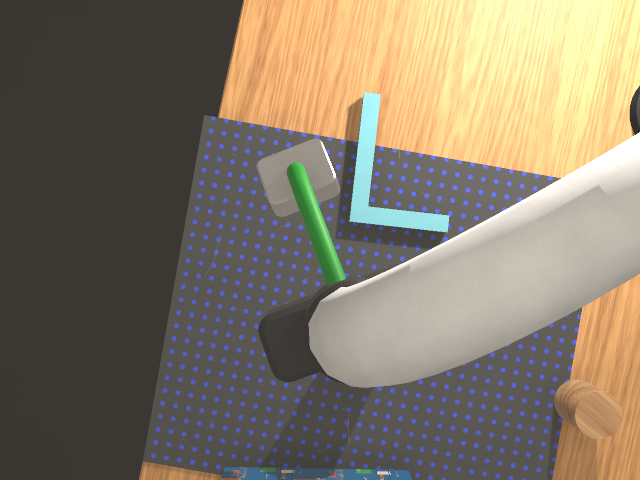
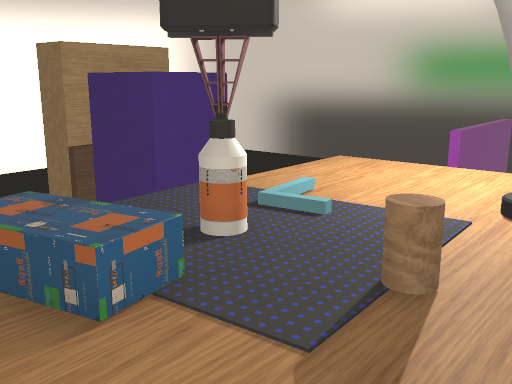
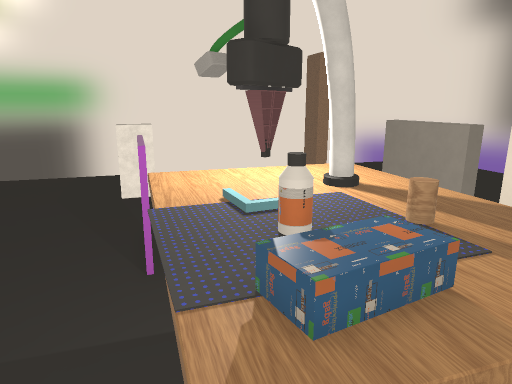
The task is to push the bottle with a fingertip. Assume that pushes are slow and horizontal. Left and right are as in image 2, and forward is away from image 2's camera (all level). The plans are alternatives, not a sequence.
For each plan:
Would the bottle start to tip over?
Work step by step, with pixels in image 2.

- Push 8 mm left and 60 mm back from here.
Center of mass: (223, 184)
Path: (221, 124) to (210, 129)
The push is 114 mm up, and the edge of the base is 26 mm past the center of mass.
Tipping takes table friction over about 0.2, and most tables have more.
Answer: Yes

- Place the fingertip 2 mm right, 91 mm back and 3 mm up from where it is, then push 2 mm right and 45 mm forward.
Center of mass: (223, 184)
Path: (218, 129) to (222, 125)
The push is 117 mm up, and the edge of the base is 27 mm past the center of mass.
Tipping takes table friction over about 0.2, and most tables have more.
Answer: Yes
